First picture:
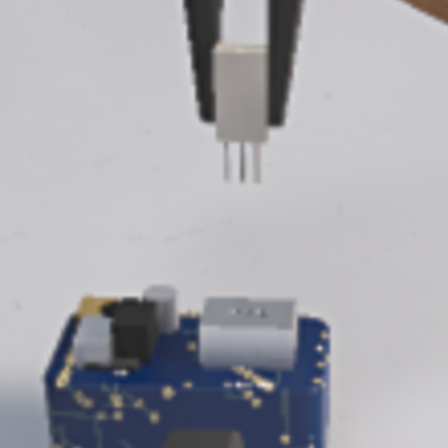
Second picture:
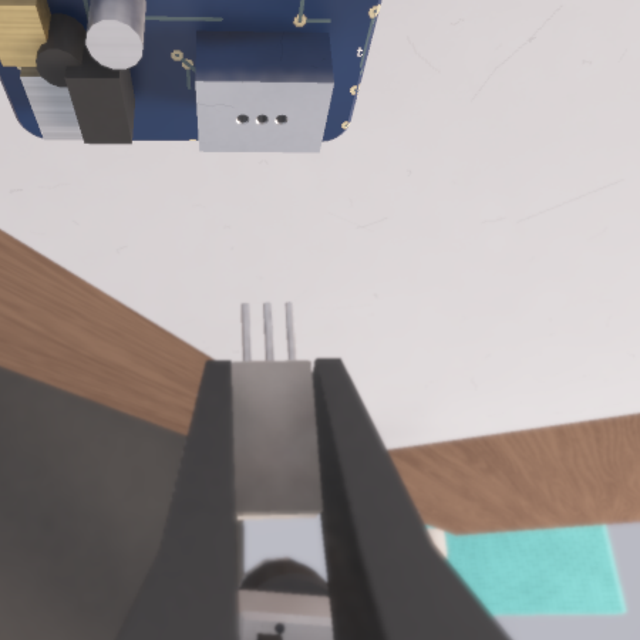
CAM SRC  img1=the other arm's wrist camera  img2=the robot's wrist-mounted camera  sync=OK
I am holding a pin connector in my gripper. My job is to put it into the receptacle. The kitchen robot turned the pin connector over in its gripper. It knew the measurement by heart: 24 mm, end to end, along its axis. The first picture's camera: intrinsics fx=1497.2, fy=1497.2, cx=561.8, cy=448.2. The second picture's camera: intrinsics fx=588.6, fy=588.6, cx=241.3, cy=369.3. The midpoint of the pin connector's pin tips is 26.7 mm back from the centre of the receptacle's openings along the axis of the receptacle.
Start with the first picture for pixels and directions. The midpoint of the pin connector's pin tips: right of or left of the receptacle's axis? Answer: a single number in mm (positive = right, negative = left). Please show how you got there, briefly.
Tip at [243, 181], receptacle at [248, 312]
Gap along the axis ≈ 26.7 mm
Pushed straight in, it lands at [247, 315]
Its miss has a component of 1.0 px left
Scale that way ≈ 5.48 px/mm
Offset = 1.0 / 5.48 = 0.2 mm
=> -0.2
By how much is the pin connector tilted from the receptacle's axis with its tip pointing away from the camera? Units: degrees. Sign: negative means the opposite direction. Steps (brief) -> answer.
Tip at [243, 181]
20 mm back along its center line: [241, 70]
If it were straight, that would be at [239, 70]
The difference has a component of 0.3 px toward the camera
At about 1.95 px/mm, that's 0.3 / 1.95 = 0.2 mm
Its rear end leans asin(0.2 / 20) = 1° that way, so its tip points away from the camera
=> +1
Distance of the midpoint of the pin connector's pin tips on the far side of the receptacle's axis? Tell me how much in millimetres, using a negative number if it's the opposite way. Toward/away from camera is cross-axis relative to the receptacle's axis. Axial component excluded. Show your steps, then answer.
The first picture: tip at [243, 181], receptacle at [248, 312]
The second picture: tip at [267, 304], receptacle at [262, 119]
Let g be the gap along the axis, d the offset away from the first picture's camera, and s the offset to the right in the first picture
s ≈ -0.2 mm
In the first picture it looks 23.1 mm out along the axis: 0.89 g + 0.46 d = 23.1
In the second picture it looks 19.7 mm out along the axis: 0.7 g - 0.71 d - 0.02 s = 19.7
Solving: g = 26.7 mm, d = -1.4 mm
=> -1.4
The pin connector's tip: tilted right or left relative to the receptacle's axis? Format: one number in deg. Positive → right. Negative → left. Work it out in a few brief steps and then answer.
Tip at [243, 181]
20 mm back along its center line: [241, 70]
If it were straight, that would be at [239, 70]
The difference has a component of 1.6 px right
At about 6.04 px/mm, that's 1.6 / 6.04 = 0.3 mm
Its rear end leans asin(0.3 / 20) = 1° that way, so its tip points left
=> -1
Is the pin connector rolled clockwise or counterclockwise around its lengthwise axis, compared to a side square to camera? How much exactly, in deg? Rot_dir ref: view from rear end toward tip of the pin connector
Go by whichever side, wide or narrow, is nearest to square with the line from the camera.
Unclear from this view: probably between 45 deg clockwise and 9 deg counterclockwise. A closer look or another angle would help.
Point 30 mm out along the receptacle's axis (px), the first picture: [243, 161]
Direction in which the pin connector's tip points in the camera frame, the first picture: [-0.10, 0.84, 0.54]
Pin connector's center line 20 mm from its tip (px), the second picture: [275, 476]
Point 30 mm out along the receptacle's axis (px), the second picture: [269, 324]
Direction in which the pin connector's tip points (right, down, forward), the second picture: [-0.03, -0.93, 0.37]
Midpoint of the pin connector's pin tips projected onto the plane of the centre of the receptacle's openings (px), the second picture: [261, 126]
